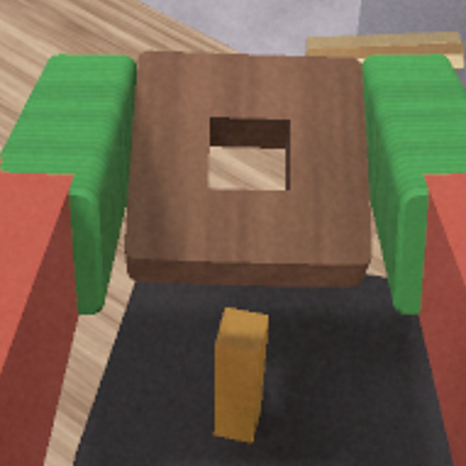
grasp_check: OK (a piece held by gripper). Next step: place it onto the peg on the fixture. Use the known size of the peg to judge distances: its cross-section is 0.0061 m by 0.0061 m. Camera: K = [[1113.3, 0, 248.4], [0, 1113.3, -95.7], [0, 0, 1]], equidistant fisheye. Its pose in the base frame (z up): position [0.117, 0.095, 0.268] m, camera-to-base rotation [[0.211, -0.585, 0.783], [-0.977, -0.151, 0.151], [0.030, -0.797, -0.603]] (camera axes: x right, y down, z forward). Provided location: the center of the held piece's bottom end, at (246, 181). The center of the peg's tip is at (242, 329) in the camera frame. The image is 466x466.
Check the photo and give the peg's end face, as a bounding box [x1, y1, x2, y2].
[215, 306, 269, 352]
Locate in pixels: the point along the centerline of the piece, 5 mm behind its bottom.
(249, 161)
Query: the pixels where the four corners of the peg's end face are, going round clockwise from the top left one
(225, 306), (269, 315), (259, 352), (215, 343)
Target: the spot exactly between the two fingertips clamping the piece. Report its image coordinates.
(248, 106)
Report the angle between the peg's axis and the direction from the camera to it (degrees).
31.0°
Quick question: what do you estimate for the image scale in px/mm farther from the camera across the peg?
6.2
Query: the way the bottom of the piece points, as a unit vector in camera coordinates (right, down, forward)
[-0.05, 0.65, 0.76]
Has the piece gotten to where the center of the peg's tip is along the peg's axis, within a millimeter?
No
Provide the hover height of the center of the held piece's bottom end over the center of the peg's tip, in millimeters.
32.8 mm
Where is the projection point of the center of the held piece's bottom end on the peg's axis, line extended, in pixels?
(249, 180)
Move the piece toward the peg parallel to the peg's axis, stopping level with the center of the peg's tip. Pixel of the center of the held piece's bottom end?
(239, 330)
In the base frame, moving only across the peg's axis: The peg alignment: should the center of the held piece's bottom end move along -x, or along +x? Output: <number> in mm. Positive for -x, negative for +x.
-0.2
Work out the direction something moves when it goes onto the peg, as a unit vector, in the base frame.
[0.00, 0.00, -1.00]
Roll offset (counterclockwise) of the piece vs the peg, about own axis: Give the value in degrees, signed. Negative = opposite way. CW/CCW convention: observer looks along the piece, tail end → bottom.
+12.2
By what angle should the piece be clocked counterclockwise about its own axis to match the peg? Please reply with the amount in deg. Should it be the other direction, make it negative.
-12.2
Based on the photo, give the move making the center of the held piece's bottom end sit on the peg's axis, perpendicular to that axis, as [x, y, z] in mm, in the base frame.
[0.2, -0.3, 0.0]
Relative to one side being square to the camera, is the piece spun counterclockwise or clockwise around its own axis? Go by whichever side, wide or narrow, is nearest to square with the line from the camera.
Counterclockwise
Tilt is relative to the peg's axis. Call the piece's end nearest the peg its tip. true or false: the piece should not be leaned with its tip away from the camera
true
